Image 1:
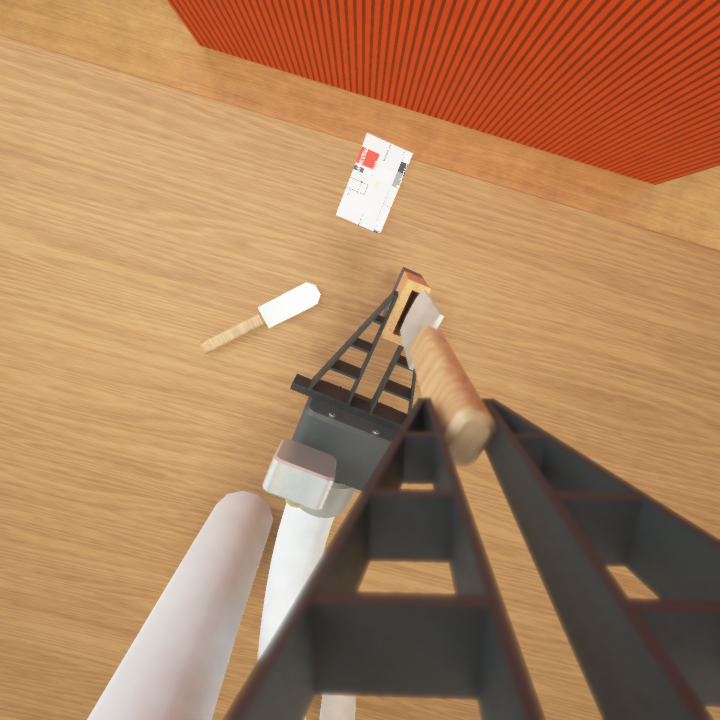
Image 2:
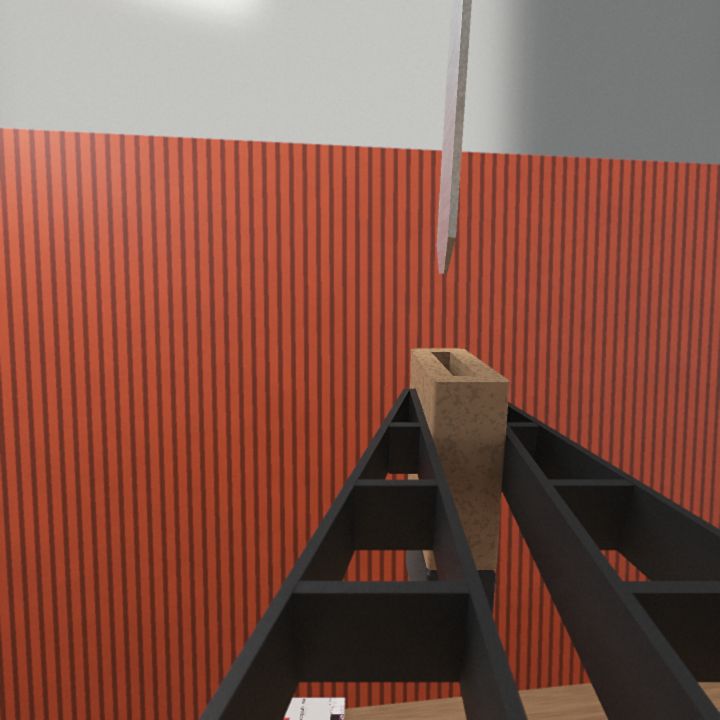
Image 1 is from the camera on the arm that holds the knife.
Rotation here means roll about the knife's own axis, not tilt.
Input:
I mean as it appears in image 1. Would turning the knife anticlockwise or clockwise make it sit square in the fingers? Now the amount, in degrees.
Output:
anticlockwise, 27°

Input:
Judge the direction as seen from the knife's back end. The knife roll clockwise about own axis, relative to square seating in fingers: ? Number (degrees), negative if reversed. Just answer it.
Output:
27

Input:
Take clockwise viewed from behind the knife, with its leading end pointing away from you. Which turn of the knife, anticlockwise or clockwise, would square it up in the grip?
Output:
anticlockwise

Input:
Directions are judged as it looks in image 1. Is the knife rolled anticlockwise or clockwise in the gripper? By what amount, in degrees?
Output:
clockwise, 27°
